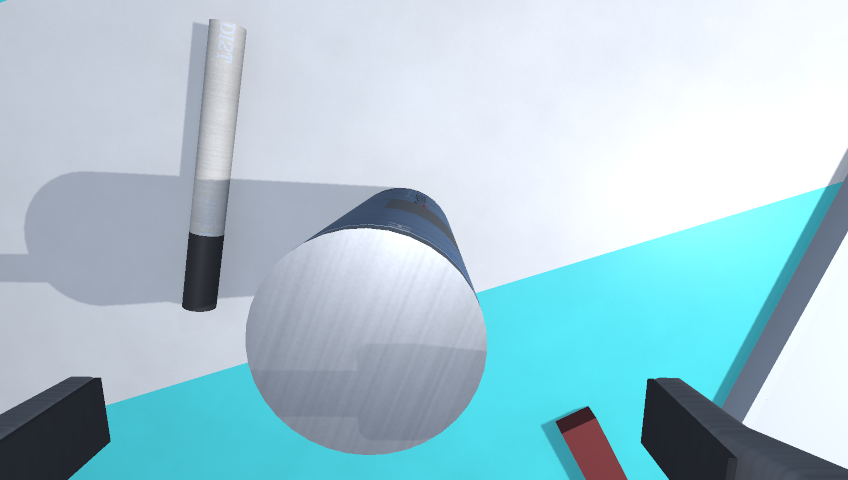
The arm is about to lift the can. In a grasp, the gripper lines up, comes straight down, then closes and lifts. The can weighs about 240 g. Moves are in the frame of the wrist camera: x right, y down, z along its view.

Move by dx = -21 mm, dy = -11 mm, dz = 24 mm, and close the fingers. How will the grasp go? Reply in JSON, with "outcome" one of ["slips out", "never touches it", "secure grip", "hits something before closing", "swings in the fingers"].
{"outcome": "secure grip"}
